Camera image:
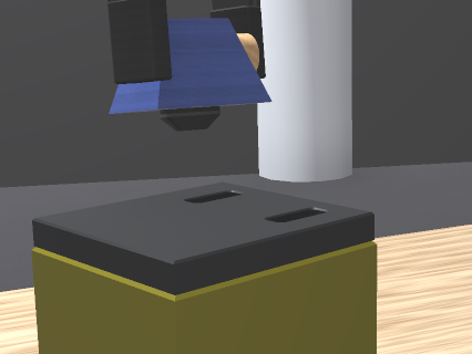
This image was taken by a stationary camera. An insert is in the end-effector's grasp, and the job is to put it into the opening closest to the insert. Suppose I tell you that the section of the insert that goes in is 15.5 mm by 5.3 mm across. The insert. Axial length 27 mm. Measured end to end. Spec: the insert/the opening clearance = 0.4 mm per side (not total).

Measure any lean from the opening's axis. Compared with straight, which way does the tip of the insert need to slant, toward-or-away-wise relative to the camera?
Away from the camera

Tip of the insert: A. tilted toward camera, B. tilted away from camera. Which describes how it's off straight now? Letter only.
A

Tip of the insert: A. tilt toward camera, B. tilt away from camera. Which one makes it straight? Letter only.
B

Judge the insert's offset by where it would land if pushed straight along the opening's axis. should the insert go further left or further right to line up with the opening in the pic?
further right

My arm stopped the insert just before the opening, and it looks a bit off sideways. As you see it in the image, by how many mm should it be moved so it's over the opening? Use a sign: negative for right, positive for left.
-5.2 mm

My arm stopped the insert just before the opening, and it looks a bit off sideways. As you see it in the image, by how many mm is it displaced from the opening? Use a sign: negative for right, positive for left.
+5.2 mm

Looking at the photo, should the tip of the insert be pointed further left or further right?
It should be pointed further left.
